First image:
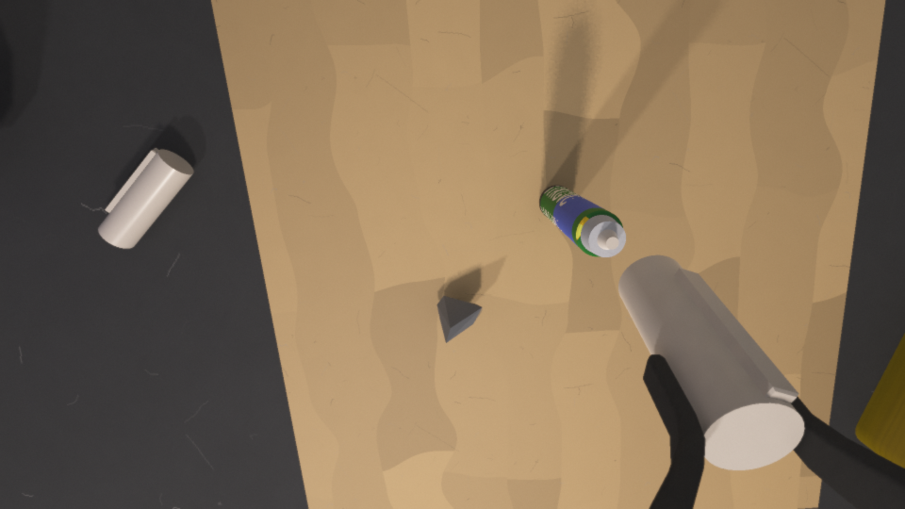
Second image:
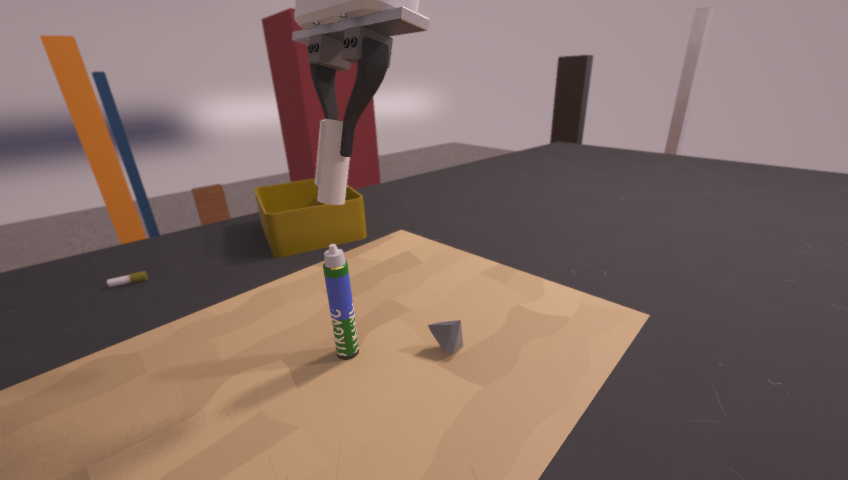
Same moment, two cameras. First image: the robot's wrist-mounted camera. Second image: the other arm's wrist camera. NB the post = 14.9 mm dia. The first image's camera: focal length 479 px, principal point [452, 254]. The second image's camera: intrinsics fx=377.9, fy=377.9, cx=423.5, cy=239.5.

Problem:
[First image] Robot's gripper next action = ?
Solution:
Swing the held object's tail end 14 degrees up in the image, pivoting on its leading end. Move the held object 1.4 mm left and 4.2 mm up in the image. Then slide it straight on.
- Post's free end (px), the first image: [612, 243]
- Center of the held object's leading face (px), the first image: [650, 282]
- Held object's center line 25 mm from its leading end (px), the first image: [686, 338]
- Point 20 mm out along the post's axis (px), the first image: [633, 258]
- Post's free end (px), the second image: [332, 245]
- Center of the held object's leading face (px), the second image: [331, 202]
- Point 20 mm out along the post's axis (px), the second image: [328, 219]
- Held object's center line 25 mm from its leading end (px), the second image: [334, 166]
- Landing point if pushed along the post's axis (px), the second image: [336, 243]
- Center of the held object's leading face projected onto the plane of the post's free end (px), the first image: [615, 254]

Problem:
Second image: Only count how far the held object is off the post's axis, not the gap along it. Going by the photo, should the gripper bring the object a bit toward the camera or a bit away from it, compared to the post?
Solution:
A bit toward the camera, 3.1 mm.
